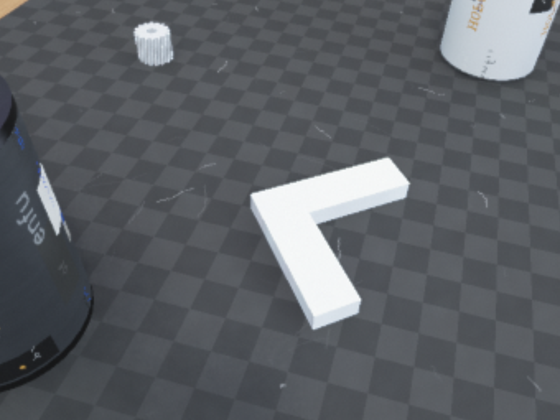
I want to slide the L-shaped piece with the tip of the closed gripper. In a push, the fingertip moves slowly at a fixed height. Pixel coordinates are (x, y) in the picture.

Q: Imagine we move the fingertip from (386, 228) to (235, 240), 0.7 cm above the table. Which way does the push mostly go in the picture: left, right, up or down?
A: left

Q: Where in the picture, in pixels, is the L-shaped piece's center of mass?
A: (323, 222)

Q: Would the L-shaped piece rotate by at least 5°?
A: Yes.
